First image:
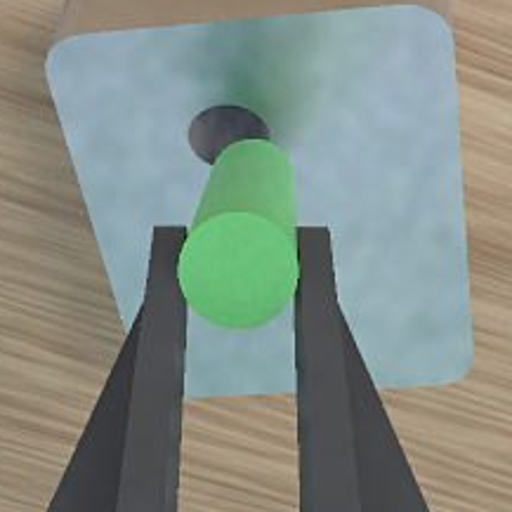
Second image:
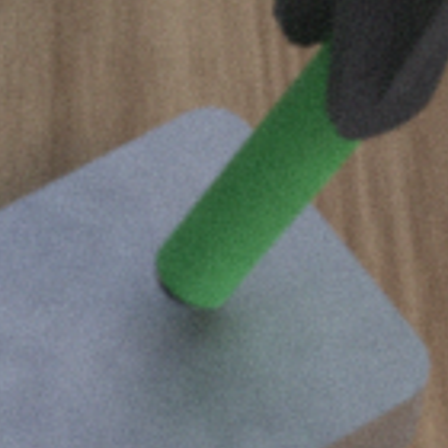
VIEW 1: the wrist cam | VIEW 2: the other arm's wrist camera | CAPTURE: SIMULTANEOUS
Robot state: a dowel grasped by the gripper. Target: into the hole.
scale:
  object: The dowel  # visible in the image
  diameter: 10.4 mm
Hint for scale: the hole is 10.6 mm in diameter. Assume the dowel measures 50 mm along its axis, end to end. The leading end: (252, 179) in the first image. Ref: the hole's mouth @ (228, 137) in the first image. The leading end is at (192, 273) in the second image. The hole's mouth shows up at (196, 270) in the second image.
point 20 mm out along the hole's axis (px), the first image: (215, 246)
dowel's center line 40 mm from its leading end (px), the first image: (241, 247)
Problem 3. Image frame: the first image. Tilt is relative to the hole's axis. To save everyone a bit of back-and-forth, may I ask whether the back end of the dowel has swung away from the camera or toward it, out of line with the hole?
Toward
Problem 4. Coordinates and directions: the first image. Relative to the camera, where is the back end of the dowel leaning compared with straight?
Toward the camera
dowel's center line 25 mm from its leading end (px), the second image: (301, 143)
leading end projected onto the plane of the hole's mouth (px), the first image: (255, 151)
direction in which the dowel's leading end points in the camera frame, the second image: [-0.47, 0.61, 0.64]
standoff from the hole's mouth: 5.6 mm
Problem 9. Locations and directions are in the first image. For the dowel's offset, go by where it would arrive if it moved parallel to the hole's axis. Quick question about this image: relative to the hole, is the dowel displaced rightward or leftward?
It's displaced rightward.
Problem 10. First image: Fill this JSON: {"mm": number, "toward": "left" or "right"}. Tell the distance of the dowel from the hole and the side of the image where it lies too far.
{"mm": 3.5, "toward": "right"}
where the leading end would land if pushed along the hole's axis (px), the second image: (192, 296)
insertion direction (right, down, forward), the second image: [0.03, 0.52, 0.85]
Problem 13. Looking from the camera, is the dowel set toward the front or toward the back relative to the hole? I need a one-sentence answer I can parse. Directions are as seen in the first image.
It is set toward the back.
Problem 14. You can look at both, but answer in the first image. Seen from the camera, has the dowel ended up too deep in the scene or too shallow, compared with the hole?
Too deep
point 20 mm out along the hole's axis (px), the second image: (198, 182)
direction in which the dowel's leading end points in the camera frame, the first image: [0.04, -0.13, 0.99]
